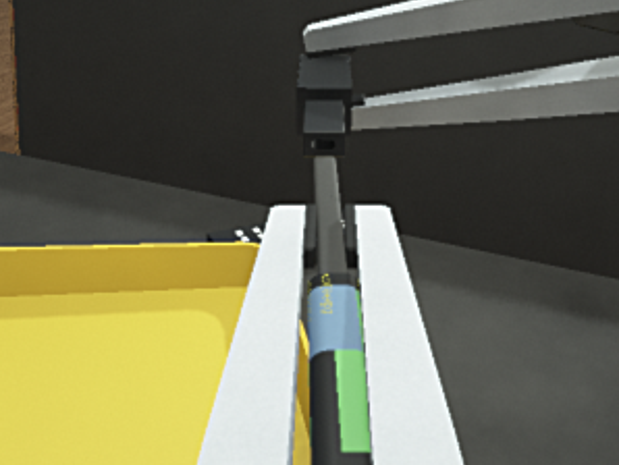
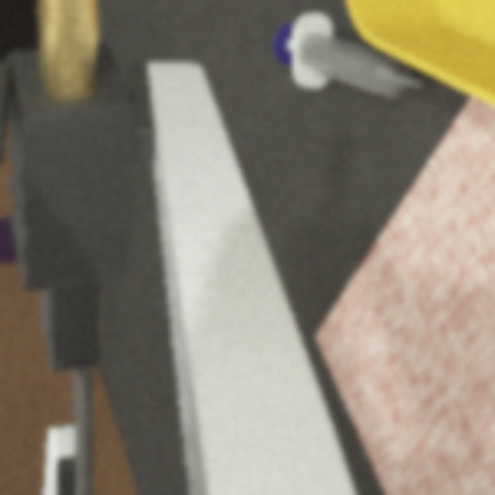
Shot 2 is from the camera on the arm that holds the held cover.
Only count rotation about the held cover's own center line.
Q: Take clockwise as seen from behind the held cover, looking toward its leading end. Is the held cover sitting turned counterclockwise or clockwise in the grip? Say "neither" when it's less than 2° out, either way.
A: Counterclockwise

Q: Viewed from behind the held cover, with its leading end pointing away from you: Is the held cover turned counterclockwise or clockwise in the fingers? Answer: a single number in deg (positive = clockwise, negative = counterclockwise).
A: -9.5

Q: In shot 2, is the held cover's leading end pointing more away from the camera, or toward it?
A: Away
